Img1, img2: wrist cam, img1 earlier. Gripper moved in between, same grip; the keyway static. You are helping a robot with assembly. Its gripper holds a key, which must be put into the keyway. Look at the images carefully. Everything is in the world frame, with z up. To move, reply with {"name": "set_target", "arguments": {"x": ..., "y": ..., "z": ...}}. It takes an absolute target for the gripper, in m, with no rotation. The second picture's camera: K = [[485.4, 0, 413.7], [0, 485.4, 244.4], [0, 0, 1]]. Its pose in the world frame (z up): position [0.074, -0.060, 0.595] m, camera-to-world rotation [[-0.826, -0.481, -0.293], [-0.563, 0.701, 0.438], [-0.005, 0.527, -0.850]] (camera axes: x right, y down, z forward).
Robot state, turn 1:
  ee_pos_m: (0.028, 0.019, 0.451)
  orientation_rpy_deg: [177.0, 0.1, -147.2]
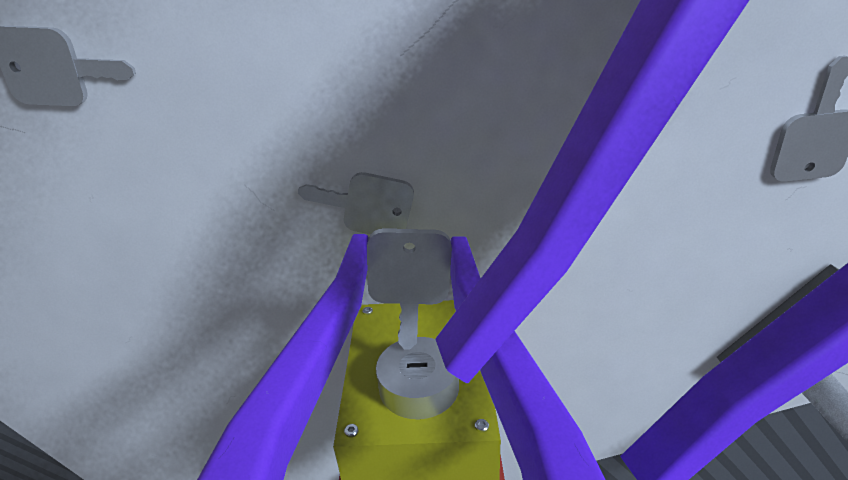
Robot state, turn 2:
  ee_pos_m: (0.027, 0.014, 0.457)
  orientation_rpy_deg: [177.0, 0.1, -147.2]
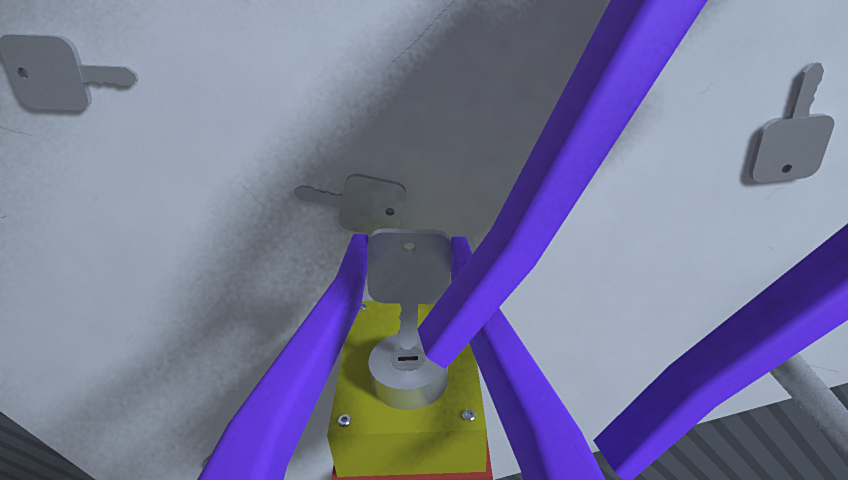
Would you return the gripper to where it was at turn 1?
{"name": "set_target", "arguments": {"x": 0.028, "y": 0.019, "z": 0.451}}
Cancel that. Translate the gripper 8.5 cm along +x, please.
{"name": "set_target", "arguments": {"x": 0.112, "y": 0.014, "z": 0.457}}
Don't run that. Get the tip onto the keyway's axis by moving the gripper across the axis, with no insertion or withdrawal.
{"name": "set_target", "arguments": {"x": 0.027, "y": 0.014, "z": 0.457}}
